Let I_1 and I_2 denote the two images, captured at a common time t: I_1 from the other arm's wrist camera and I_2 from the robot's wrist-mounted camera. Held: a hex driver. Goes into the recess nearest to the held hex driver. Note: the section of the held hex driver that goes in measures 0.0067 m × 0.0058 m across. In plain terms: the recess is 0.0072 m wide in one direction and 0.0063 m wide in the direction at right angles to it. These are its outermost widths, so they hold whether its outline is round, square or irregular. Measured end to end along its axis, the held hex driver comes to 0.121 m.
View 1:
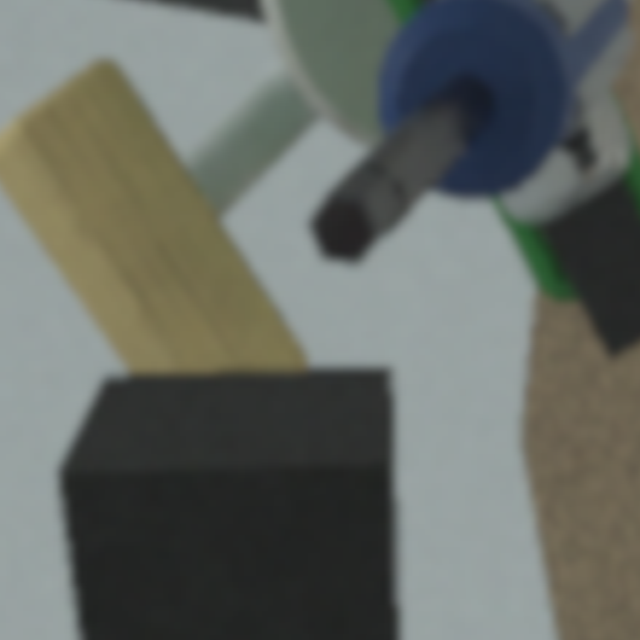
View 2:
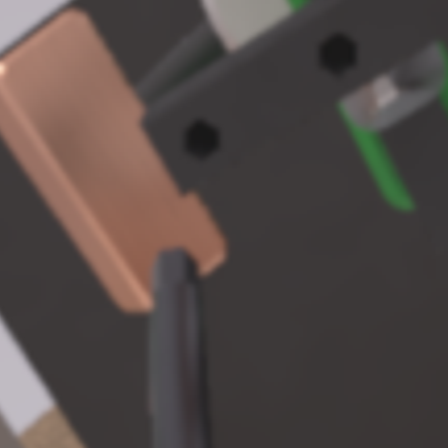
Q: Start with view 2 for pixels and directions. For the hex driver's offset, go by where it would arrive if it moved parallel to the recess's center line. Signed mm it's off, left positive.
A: -1 mm
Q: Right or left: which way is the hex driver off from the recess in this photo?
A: It's off to the right.
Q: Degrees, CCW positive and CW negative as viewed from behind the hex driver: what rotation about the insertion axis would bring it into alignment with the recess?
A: 21°
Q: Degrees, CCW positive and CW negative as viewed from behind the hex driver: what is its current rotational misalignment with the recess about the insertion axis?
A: -21°
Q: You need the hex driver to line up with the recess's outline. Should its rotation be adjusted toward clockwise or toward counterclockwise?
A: It should be adjusted toward counterclockwise.
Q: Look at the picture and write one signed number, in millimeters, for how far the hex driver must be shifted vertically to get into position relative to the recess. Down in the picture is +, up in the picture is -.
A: -2 mm
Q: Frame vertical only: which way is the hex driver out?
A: Toward the bottom
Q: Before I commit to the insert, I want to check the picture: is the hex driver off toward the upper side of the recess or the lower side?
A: It's off toward the lower side in the picture.
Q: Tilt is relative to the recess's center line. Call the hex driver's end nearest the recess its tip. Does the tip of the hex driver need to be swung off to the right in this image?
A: Yes.
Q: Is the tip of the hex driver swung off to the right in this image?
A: No.
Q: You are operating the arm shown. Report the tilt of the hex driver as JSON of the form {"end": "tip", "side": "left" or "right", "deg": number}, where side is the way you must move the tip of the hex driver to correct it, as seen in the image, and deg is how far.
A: {"end": "tip", "side": "right", "deg": 5}
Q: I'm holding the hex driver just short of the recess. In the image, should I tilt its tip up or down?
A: Down
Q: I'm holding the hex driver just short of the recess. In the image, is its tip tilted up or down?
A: Up
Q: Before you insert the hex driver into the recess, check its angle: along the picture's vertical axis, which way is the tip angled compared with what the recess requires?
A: Up
